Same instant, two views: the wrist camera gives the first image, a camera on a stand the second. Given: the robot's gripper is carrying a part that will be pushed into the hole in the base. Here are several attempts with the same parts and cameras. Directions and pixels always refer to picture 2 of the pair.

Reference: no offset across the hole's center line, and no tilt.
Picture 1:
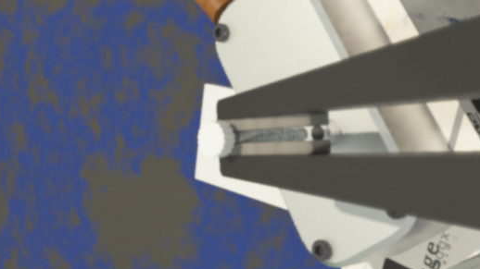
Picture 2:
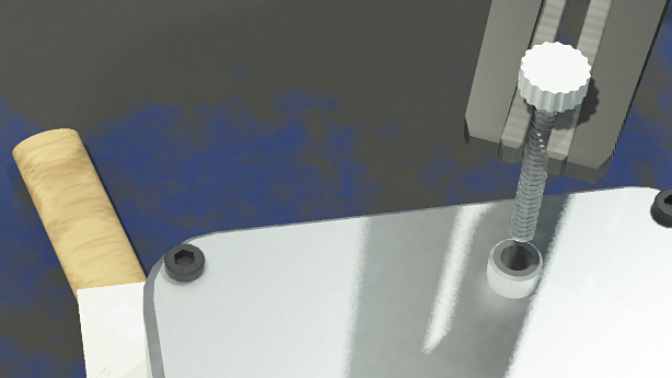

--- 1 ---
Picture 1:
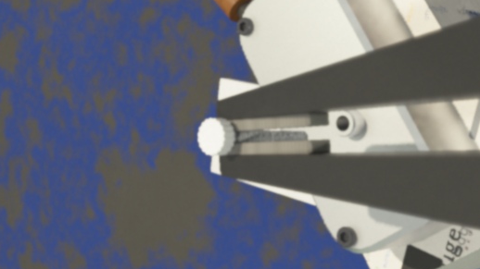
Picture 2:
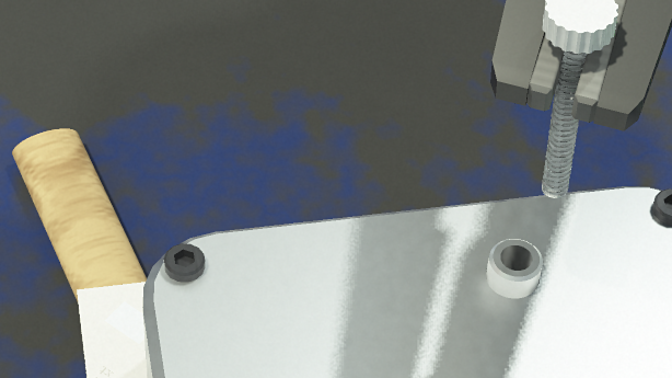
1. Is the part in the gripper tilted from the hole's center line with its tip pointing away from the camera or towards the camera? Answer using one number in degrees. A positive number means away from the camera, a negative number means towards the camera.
-1
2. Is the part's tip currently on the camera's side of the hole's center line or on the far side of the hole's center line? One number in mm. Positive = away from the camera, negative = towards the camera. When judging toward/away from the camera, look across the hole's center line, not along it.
-0.2
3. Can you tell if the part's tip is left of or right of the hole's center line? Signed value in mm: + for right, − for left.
2.6
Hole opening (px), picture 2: (516, 257)
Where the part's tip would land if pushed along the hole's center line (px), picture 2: (537, 264)
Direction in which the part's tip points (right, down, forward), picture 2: [0.00, 0.61, 0.79]
